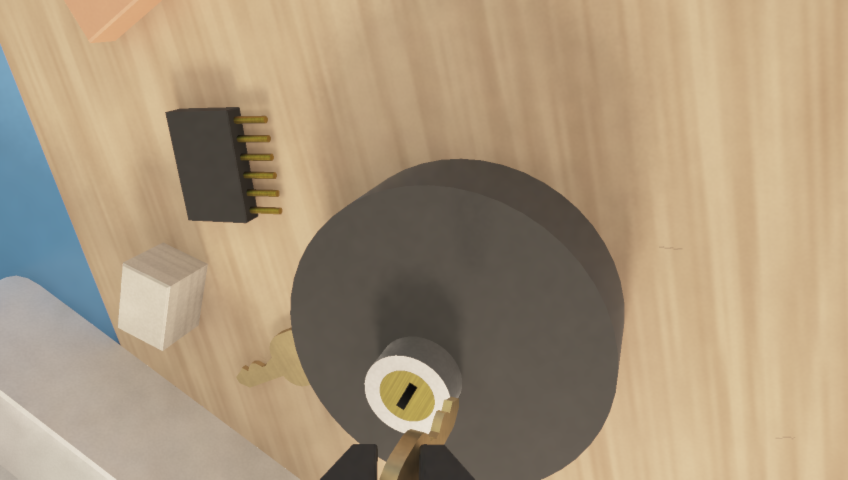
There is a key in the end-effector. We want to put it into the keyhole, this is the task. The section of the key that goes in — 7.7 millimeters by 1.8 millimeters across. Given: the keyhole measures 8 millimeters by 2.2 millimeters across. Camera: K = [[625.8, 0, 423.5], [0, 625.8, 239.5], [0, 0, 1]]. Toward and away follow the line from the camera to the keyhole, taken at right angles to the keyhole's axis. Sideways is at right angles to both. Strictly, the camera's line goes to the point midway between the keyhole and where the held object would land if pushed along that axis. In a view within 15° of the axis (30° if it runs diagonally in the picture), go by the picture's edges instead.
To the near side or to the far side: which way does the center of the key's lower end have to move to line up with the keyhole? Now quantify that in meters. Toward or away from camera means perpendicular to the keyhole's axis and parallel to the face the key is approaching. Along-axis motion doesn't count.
0.010 m to the far side
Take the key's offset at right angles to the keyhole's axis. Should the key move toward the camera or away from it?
away
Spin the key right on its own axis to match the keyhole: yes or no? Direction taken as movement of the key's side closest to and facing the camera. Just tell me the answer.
yes
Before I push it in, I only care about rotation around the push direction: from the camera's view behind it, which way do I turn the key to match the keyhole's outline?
Clockwise
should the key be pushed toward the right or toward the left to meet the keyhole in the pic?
toward the left
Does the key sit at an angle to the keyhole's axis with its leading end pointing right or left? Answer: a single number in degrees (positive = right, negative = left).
1.8
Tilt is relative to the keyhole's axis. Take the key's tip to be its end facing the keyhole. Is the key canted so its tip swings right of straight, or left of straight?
Right
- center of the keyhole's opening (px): [406, 396]
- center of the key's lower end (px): [454, 402]
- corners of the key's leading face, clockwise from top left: [450, 396], [459, 398], [458, 407], [450, 405]
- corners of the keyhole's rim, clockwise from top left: [409, 381], [417, 387], [403, 410], [396, 405]
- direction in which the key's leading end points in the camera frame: [0.36, -0.33, 0.87]
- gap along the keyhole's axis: 0.005 m
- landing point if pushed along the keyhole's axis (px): [461, 388]
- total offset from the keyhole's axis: 0.014 m
